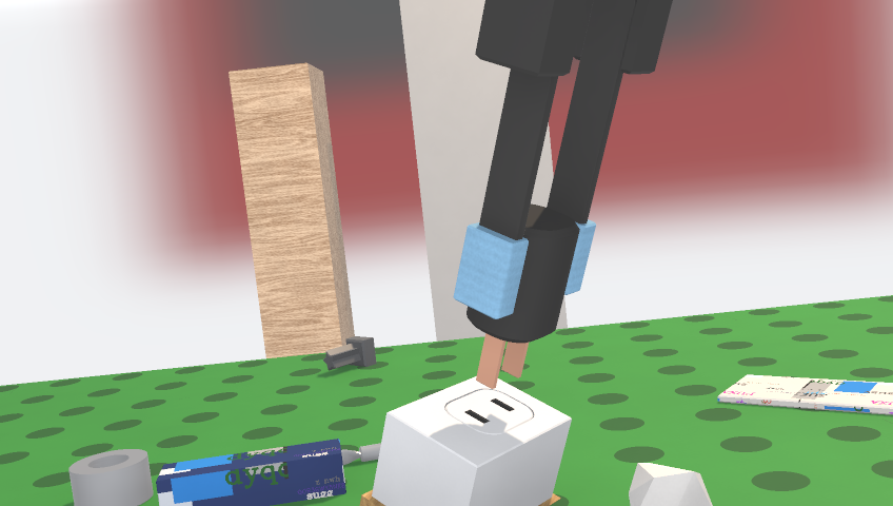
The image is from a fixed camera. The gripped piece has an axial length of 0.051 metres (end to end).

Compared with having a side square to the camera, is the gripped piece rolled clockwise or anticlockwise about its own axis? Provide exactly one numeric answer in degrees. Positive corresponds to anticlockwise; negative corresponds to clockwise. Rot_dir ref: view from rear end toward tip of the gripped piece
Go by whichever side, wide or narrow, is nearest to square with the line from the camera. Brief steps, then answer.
Across its tip, its midline runs from (490, 374) to (506, 383)
Square to the camera, that would run from (488, 377) to (508, 381)
So it's rolled about 31° clockwise
So: -31
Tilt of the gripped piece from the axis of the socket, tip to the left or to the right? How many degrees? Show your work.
Tip at (498, 379)
50 mm back along its center line: (533, 220)
If it were straight, that would be at (533, 220)
The difference has a component of 0.0 px to the right
At about 3.61 px/mm, that's 0.0 / 3.61 = 0.0 mm
Its rear end leans asin(0.0 / 50) = 0° that way
So: 0°
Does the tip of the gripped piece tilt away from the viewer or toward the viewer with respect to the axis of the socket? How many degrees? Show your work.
If it were straight, the gripped piece would be seen about 64° from end-on
It's seen about 64° from end-on
Its rear end leans 64 - 64 = 0°
So: 0°
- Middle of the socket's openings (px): (489, 410)
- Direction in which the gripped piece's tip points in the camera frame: [-0.18, 0.92, 0.34]
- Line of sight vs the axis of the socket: 62°
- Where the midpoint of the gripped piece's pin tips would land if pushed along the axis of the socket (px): (491, 412)
